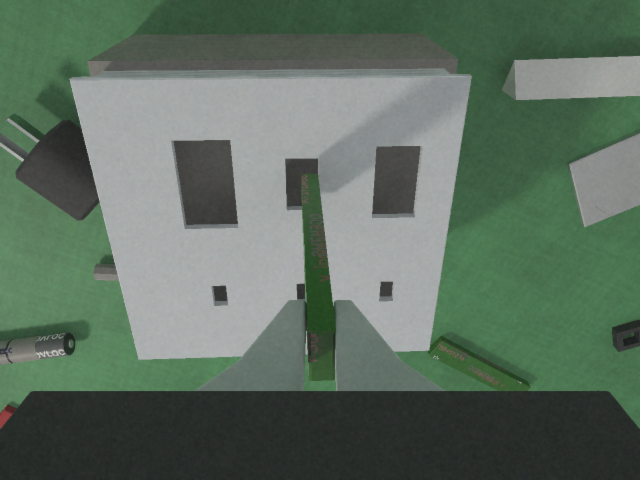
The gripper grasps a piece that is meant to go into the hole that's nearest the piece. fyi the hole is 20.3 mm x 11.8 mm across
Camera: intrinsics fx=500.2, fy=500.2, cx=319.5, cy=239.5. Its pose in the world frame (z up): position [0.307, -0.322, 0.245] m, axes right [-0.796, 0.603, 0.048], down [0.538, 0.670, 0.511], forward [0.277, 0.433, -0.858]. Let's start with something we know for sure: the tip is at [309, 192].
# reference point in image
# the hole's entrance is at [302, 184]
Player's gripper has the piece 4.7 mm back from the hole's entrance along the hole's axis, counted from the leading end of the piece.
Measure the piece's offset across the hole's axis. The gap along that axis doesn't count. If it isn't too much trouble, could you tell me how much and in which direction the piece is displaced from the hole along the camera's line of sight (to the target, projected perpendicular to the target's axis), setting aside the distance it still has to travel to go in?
0.8 mm away from the camera
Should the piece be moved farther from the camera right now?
No
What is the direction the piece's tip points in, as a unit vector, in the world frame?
[0.00, 0.00, -1.00]
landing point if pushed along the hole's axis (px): [309, 186]
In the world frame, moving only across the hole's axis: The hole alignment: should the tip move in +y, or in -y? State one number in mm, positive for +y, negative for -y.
-2.1
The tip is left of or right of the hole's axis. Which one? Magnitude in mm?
right, 2.6 mm
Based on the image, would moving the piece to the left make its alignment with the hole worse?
No
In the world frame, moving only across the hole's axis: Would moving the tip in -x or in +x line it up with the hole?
+x
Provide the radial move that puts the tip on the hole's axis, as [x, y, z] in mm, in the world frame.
[1.6, -2.1, 0.0]
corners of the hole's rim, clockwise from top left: [285, 158], [318, 158], [318, 209], [286, 210]
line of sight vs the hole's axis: 24.5°
